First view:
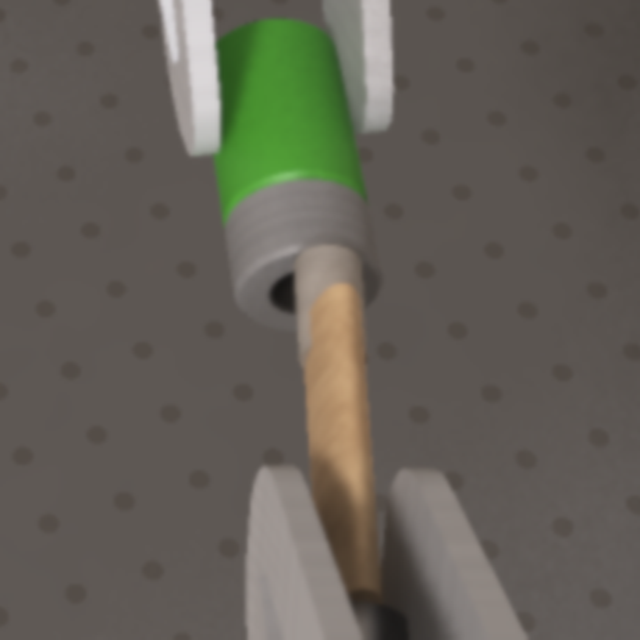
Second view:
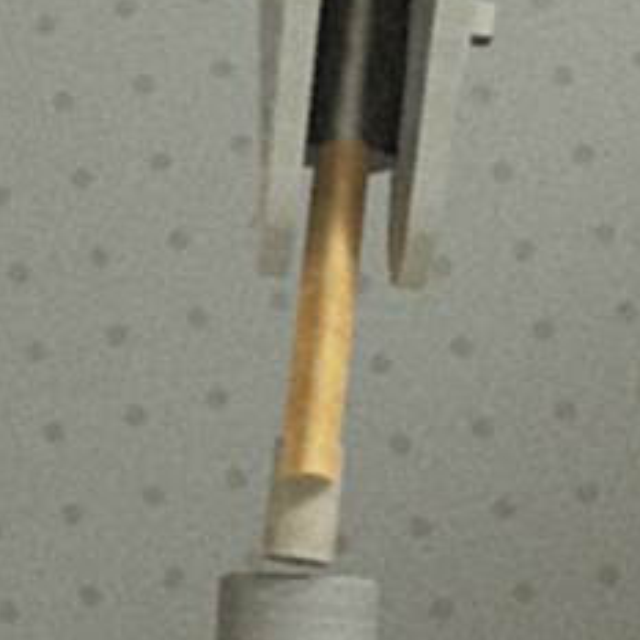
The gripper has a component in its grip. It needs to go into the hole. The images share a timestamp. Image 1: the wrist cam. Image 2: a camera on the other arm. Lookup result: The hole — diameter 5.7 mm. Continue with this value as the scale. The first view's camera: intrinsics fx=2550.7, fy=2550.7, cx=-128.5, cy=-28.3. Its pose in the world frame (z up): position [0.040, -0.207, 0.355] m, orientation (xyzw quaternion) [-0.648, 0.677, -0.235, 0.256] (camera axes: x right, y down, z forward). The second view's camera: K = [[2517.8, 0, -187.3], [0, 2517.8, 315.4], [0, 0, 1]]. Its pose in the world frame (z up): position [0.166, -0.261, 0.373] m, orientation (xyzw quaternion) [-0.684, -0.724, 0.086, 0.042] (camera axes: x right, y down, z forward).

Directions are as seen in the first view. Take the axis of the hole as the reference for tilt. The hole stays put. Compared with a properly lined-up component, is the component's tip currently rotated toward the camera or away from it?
The tip is rotated 2° toward the camera.

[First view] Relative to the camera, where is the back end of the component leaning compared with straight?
Away from the camera

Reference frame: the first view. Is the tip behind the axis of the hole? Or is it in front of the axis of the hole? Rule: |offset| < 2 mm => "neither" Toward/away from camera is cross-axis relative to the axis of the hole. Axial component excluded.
in front

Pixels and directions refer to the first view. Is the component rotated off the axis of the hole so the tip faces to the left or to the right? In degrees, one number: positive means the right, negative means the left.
5

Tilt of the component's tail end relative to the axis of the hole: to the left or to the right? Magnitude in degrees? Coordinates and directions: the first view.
left, 5 degrees

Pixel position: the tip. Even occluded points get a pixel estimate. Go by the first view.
(327, 262)

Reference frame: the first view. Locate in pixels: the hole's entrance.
(309, 291)

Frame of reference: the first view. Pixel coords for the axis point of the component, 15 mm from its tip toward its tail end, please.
(339, 436)

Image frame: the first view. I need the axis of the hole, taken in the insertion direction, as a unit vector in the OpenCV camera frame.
[-0.03, -0.74, 0.68]

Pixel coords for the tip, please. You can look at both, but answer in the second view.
(296, 561)

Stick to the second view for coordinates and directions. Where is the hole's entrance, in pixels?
(298, 578)

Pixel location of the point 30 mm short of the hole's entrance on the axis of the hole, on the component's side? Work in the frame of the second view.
(311, 175)

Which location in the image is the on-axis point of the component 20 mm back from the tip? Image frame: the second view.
(327, 288)

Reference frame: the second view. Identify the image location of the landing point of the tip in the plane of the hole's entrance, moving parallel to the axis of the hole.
(296, 574)

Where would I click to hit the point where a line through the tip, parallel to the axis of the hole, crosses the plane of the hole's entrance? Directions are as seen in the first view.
(325, 252)

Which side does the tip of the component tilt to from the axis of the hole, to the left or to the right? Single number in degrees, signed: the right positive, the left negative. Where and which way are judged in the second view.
-5

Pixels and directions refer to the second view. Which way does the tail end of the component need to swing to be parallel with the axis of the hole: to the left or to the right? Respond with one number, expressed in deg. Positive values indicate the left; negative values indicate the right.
5
